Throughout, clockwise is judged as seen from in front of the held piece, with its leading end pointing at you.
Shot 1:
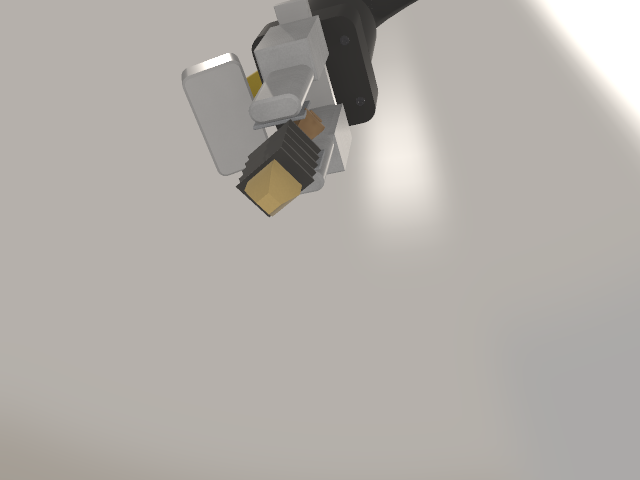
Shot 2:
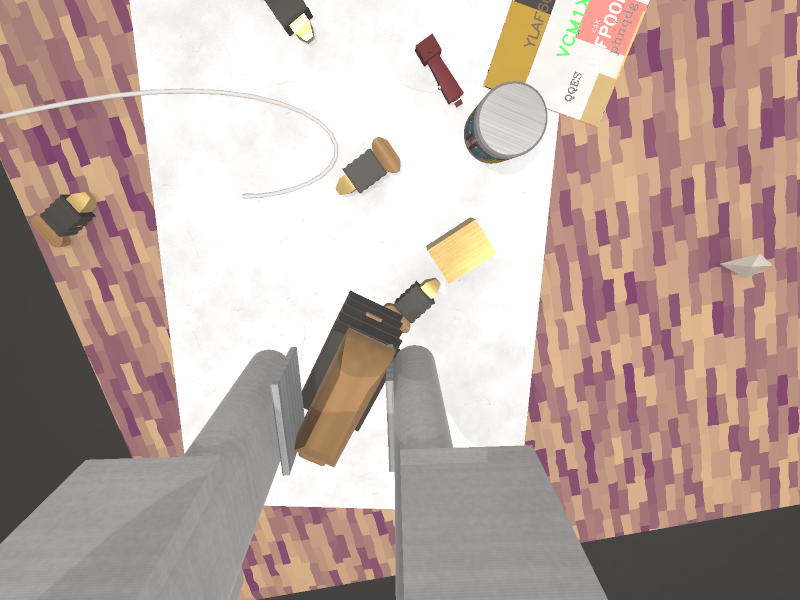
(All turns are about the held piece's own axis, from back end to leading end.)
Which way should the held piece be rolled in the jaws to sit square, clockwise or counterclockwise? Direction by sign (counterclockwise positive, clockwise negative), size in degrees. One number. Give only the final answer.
-27.7

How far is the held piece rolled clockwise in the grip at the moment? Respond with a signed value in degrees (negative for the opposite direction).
-27.7
